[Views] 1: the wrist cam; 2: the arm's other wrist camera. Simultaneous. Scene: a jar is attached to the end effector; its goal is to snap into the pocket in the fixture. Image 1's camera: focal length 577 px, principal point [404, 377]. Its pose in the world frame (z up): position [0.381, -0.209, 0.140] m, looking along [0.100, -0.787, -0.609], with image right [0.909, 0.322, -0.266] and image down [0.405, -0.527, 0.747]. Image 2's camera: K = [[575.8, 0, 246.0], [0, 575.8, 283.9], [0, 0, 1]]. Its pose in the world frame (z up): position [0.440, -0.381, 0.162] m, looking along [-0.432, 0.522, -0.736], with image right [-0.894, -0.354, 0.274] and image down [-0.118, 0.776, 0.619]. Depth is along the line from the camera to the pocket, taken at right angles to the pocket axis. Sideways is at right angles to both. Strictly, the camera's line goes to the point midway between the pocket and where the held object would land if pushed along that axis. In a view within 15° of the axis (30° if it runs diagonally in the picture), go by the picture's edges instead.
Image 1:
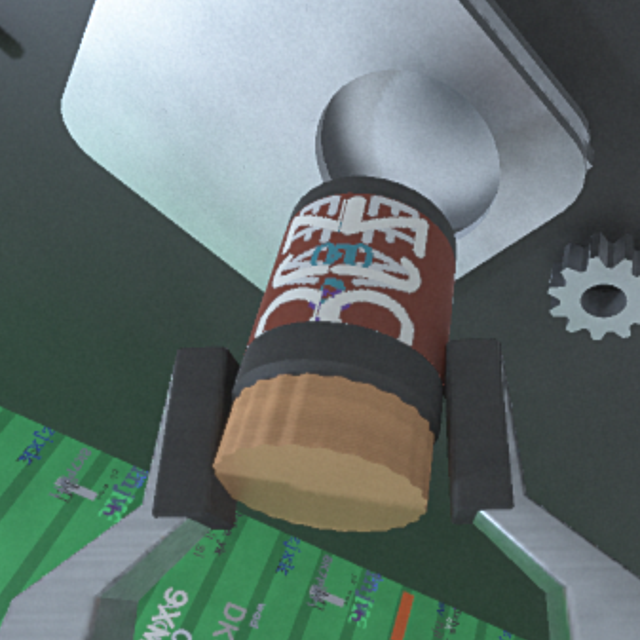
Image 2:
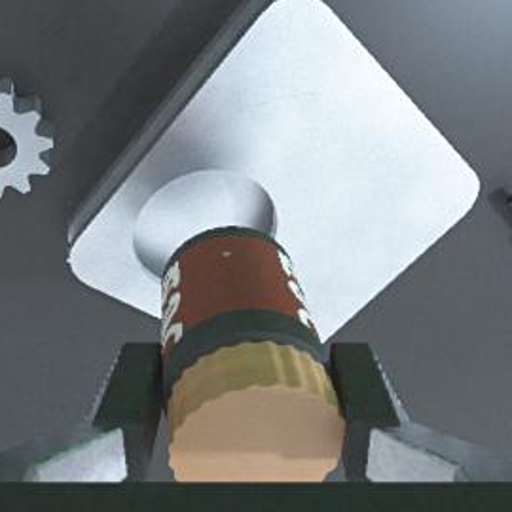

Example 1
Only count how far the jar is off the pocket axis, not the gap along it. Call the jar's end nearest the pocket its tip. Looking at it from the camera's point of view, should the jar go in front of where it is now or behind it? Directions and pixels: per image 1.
front
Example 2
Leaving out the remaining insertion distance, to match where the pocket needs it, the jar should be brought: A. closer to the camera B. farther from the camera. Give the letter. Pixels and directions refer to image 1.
A
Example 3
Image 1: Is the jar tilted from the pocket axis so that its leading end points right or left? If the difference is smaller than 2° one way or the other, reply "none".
left
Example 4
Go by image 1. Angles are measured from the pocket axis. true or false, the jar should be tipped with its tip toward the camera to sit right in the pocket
false
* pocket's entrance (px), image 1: [405, 169]
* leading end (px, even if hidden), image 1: [373, 241]
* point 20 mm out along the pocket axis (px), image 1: [381, 216]
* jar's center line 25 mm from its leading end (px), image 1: [355, 329]
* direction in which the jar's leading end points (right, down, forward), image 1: [0.12, -0.83, 0.55]
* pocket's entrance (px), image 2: [207, 236]
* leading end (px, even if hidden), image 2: [228, 281]
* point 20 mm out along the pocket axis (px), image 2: [222, 274]
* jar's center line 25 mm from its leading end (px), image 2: [238, 337]
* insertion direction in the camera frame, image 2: [-0.27, -0.62, 0.74]
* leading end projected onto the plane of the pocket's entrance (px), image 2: [207, 230]
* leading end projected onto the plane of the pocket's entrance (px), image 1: [404, 178]
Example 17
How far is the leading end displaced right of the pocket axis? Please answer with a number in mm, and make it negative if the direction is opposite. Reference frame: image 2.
+0.7
